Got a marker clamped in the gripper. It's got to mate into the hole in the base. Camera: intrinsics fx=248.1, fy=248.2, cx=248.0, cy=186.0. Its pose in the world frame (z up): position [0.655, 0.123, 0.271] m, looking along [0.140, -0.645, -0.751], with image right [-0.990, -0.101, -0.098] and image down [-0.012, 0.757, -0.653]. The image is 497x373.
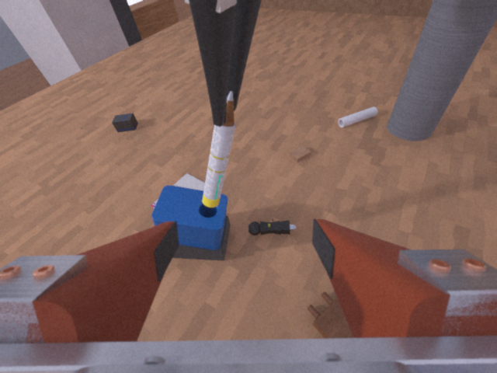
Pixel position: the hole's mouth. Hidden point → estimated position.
[208, 209]

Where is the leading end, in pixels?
[210, 202]

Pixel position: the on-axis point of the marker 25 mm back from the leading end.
[214, 182]

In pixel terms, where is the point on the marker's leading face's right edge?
[217, 203]

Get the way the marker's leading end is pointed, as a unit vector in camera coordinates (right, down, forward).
[-0.23, 0.77, 0.59]

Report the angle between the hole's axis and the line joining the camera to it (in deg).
34°

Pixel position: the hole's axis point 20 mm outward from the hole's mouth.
[208, 197]

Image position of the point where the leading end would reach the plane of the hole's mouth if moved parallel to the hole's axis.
[210, 209]

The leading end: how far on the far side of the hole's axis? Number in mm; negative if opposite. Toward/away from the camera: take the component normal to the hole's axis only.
0.1

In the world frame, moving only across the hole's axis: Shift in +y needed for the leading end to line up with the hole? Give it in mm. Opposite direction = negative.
0.4

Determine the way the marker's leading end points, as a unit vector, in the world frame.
[0.30, 0.22, -0.93]

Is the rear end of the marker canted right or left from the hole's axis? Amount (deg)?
right, 6°

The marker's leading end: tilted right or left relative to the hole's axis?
left

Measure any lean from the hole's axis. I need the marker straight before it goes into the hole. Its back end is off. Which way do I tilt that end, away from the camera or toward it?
Toward the camera.

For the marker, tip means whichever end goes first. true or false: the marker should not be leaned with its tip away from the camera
false

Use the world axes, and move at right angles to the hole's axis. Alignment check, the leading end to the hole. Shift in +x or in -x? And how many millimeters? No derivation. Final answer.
+x, 1.8 mm

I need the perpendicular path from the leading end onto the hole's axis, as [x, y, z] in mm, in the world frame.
[1.8, 0.4, 0.4]

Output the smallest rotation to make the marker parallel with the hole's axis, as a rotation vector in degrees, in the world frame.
[-13, 4, -3]
